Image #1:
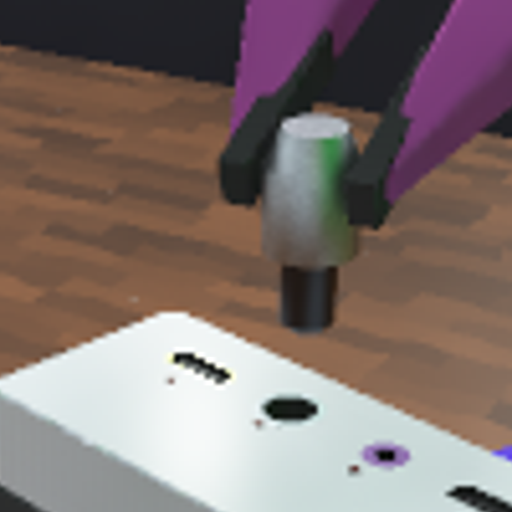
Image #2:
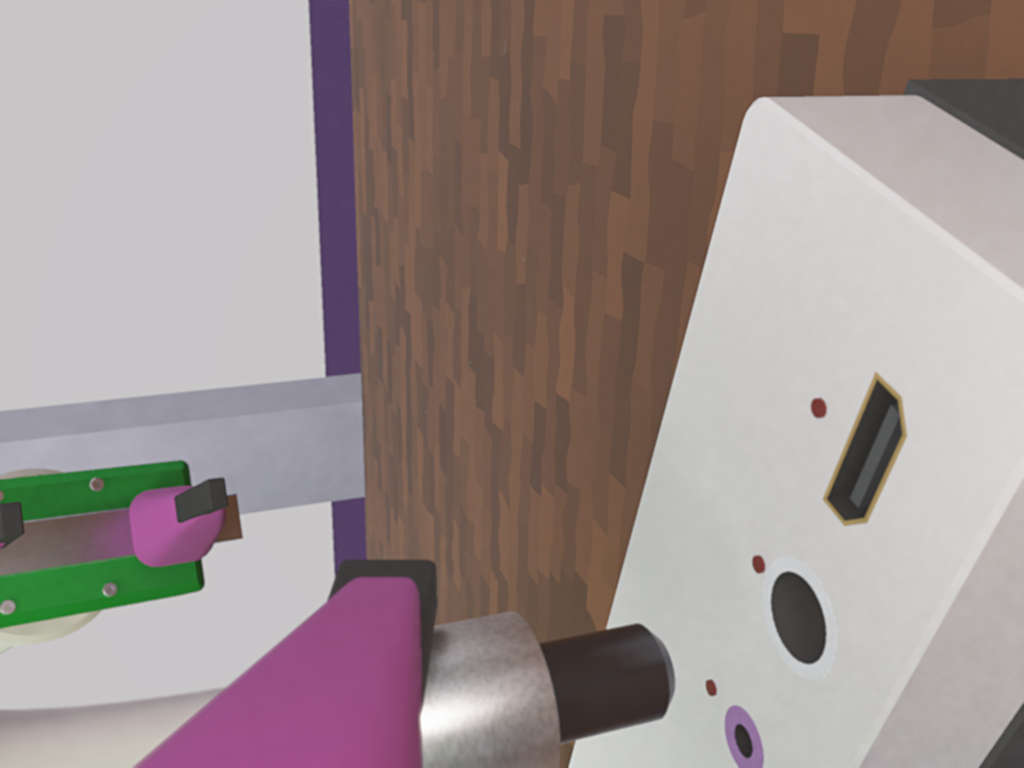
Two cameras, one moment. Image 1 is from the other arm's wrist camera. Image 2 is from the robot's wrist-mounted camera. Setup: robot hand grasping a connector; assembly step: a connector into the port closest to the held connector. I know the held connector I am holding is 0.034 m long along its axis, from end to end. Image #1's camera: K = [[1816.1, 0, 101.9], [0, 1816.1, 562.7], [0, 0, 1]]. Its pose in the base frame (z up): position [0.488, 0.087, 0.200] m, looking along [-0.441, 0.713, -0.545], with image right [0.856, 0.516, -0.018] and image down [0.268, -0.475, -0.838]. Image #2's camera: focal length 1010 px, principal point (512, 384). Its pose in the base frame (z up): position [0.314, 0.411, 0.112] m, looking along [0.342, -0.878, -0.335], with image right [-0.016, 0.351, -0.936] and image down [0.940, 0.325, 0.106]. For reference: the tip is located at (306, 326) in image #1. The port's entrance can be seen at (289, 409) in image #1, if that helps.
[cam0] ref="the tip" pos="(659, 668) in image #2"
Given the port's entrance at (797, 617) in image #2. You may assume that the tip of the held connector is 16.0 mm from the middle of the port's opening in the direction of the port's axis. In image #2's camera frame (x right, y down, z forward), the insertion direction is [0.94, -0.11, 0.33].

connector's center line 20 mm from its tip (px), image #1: (311, 212)
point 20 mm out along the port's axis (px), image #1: (294, 302)
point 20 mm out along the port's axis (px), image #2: (623, 655)
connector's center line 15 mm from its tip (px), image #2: (516, 700)
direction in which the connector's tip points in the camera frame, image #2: [0.94, -0.11, 0.33]
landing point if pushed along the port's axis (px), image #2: (796, 637)
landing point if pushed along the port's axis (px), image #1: (302, 412)
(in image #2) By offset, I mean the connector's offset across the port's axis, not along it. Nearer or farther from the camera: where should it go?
nearer
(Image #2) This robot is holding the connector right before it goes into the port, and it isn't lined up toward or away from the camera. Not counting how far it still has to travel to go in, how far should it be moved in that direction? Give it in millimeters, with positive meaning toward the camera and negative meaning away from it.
+1 mm
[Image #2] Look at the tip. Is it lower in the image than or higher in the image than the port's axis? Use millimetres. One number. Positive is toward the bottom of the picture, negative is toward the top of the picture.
2
